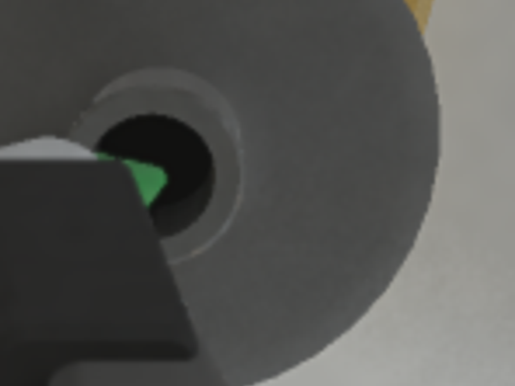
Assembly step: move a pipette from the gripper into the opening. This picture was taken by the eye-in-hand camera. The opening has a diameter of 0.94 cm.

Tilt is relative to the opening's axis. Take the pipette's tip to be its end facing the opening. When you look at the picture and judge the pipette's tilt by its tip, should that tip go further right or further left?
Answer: The tip should go further left.
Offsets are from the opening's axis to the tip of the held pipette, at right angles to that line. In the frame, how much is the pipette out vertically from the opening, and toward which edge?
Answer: 0.7 mm, toward the top edge
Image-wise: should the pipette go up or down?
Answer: Down
